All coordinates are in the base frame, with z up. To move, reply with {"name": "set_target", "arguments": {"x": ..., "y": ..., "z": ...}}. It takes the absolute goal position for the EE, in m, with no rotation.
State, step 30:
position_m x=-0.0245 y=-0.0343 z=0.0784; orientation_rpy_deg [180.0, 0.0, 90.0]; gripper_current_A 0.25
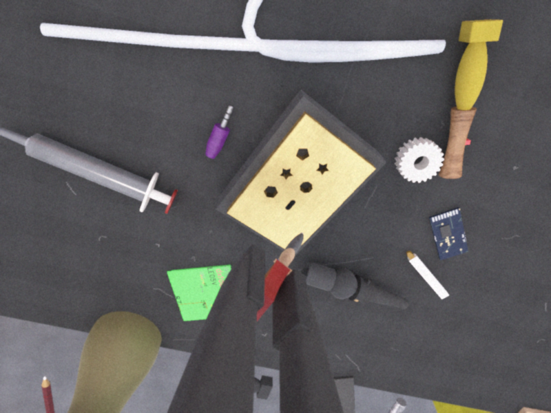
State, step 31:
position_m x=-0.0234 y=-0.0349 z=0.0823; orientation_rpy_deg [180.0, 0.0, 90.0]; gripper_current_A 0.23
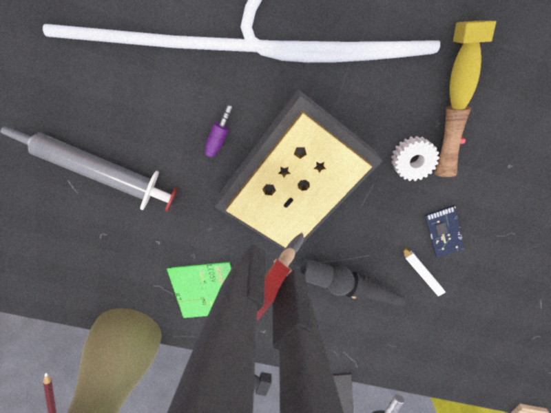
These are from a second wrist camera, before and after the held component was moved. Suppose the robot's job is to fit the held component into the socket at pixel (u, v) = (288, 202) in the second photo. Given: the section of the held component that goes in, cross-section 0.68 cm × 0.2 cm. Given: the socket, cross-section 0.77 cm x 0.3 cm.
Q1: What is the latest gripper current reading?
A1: 0.23 A
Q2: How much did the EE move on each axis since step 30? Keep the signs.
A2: x=0.0011 y=-0.0006 z=0.0039
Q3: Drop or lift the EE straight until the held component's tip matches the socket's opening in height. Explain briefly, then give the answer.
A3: Now at x=-0.0234 y=-0.0349 z=0.0823
Move by x=0.0000 y=0.0000 z=-0.0267
x: -0.0234 + 0.0000 = -0.0234
y: -0.0349 + 0.0000 = -0.0349
z: 0.0823 - 0.0267 = 0.0556
Final answer: {"name": "set_target", "arguments": {"x": -0.0234, "y": -0.0349, "z": 0.0556}}
